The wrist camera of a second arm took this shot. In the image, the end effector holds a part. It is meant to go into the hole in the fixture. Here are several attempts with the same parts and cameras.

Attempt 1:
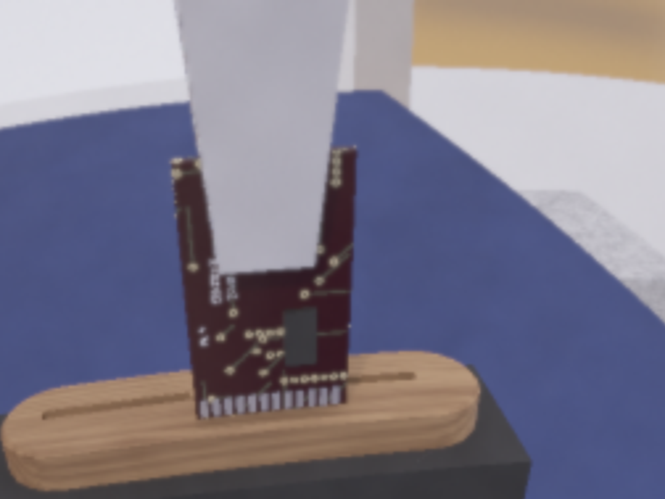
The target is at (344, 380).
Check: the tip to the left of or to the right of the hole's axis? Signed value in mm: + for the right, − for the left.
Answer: -12.7
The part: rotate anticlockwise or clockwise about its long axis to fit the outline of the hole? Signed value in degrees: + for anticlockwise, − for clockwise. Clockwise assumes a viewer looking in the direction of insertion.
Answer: 0.0
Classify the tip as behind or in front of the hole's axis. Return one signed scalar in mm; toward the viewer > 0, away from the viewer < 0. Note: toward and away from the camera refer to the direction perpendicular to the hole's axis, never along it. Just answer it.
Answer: +10.6
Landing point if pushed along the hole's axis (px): (271, 413)

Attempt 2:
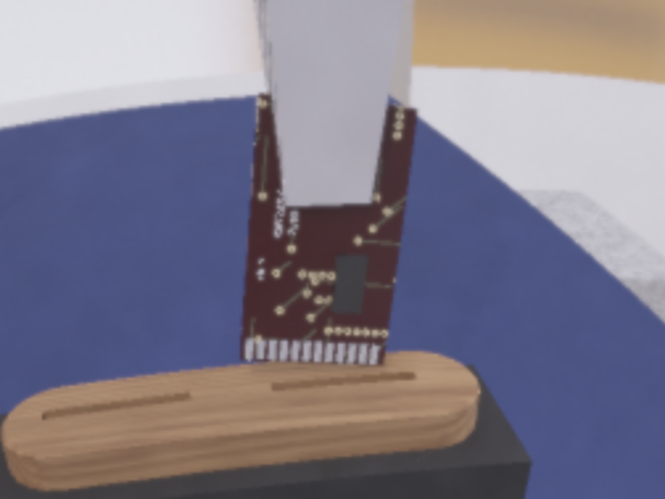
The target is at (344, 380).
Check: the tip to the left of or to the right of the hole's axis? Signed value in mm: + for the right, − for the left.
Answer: -5.8
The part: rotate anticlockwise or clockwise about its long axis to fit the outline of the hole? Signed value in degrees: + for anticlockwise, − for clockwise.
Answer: +1.8
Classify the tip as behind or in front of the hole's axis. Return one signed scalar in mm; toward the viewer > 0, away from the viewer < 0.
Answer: +0.7
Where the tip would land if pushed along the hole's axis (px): (312, 382)

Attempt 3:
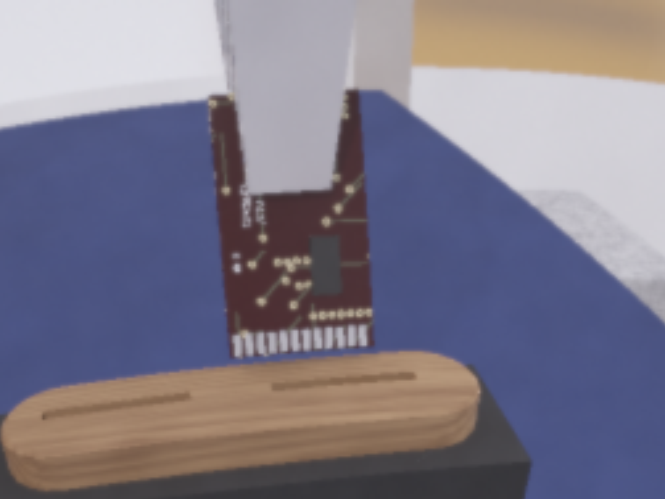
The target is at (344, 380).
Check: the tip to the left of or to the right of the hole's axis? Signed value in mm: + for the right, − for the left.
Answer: -7.5
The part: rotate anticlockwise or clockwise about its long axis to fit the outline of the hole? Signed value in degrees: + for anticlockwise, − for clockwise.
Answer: -0.6
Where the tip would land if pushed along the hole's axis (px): (302, 380)

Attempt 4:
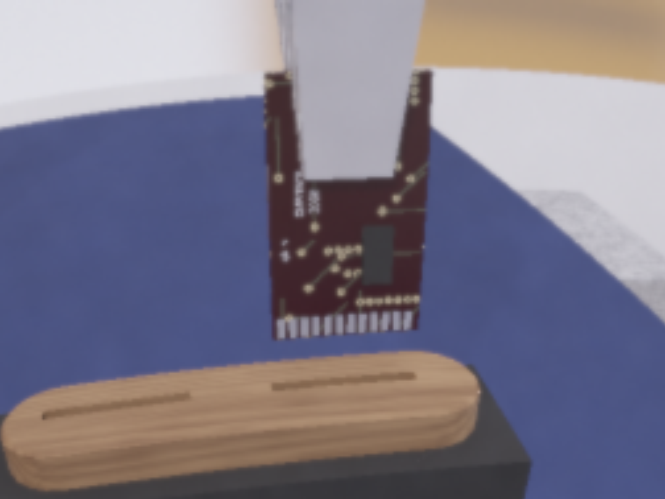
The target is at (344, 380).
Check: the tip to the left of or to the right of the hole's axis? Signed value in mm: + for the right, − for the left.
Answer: 0.0
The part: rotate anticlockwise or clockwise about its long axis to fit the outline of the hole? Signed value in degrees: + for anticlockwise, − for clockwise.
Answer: 0.0
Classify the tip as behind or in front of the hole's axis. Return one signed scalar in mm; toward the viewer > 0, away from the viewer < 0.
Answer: 0.0
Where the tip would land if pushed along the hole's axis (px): (344, 380)

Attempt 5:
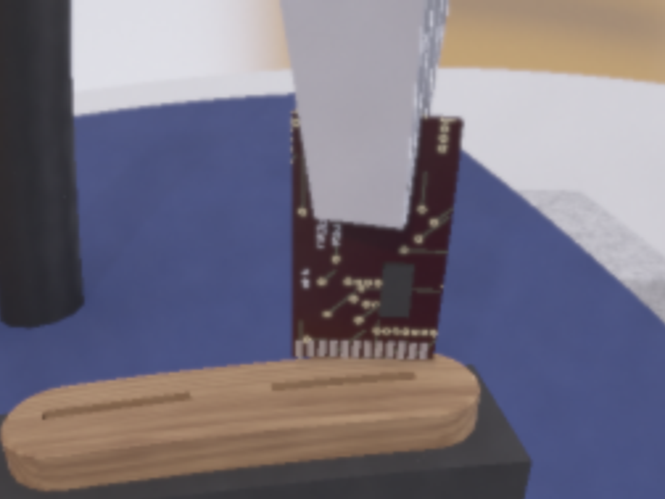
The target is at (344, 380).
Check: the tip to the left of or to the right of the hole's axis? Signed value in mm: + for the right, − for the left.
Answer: +3.0
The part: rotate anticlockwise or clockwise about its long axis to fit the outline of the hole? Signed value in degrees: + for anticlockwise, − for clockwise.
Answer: +9.2
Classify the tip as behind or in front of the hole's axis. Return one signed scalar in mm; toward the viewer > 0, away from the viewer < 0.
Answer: -2.4
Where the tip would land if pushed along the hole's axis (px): (361, 374)

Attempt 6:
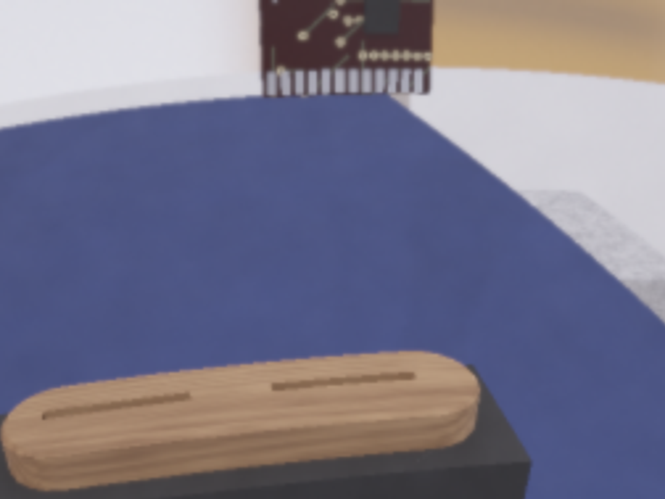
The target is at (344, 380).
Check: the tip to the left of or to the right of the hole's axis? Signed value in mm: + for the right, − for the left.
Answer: -0.3
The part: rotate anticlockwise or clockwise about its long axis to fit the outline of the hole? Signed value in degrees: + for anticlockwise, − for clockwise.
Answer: 0.0
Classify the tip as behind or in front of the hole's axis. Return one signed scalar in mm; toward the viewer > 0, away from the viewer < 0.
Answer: +0.2
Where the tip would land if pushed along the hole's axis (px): (342, 381)

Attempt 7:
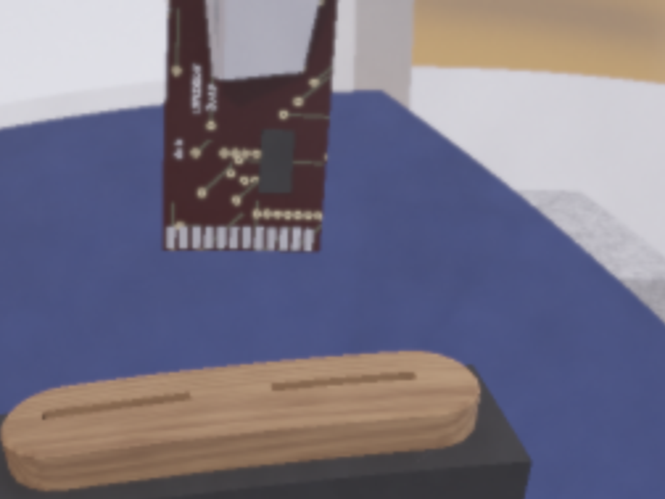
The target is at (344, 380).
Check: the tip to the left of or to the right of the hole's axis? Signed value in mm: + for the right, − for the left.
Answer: -17.2
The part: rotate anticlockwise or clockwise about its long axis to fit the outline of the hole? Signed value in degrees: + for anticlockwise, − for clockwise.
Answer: +1.3
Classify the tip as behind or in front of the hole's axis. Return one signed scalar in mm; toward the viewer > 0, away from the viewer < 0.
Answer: +1.3
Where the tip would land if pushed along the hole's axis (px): (248, 385)

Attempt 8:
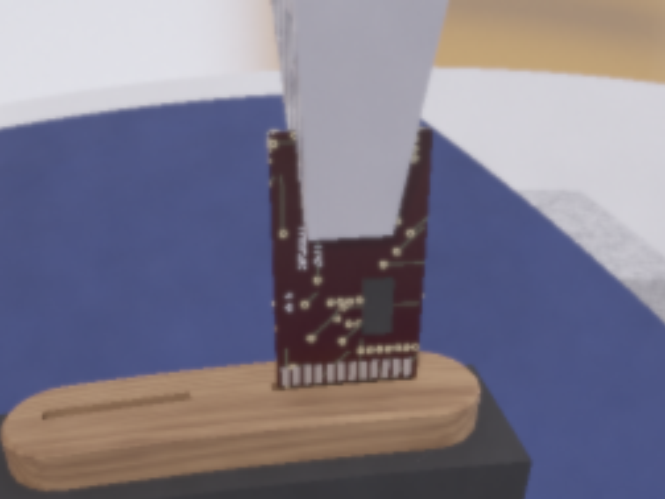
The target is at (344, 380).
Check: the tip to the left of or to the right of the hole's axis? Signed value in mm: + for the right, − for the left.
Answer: +0.5
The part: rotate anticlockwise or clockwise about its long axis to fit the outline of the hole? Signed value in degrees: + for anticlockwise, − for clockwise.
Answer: 0.0
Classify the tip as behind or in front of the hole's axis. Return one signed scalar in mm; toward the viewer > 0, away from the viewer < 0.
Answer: -0.2
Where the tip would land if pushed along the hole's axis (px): (347, 380)
